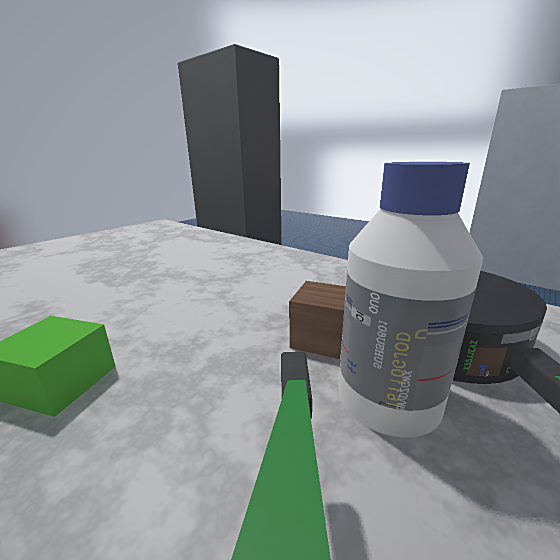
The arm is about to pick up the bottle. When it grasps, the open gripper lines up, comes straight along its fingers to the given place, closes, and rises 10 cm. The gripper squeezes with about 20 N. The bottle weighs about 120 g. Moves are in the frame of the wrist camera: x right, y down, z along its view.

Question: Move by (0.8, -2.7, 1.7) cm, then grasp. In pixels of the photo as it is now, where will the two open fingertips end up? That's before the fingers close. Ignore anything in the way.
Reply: (321, 280) and (498, 278)

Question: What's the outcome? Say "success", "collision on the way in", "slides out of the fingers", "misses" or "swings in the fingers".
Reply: success
